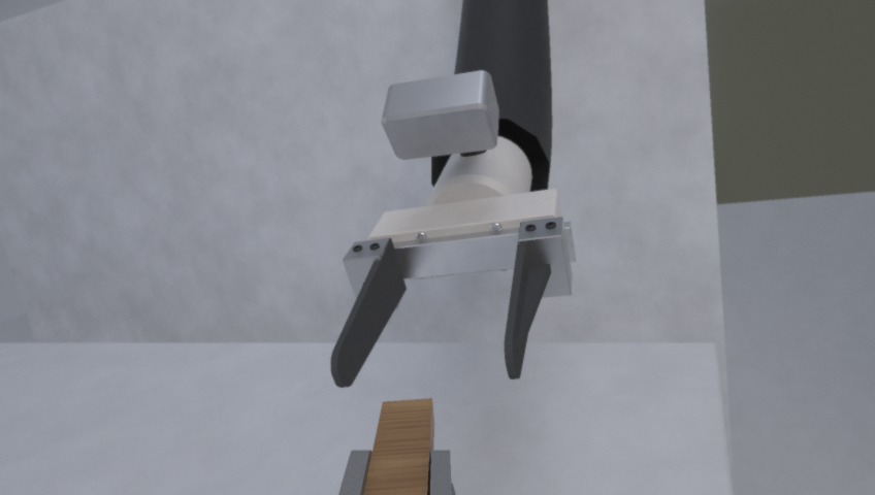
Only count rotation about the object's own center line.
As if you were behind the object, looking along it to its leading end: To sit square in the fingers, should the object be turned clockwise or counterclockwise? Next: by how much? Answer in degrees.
Clockwise, 5°
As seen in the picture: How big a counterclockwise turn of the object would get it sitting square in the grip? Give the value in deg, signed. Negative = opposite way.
-5
